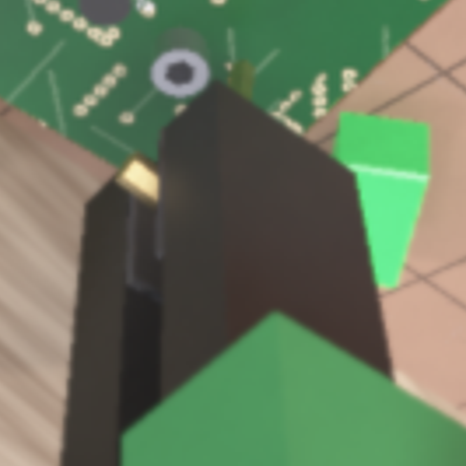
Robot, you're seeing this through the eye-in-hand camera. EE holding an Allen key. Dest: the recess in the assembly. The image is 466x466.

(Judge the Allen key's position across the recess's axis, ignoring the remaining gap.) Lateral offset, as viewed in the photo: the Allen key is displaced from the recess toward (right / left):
Right
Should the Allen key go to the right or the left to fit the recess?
It should go to the left.
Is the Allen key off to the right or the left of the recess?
It's off to the right.
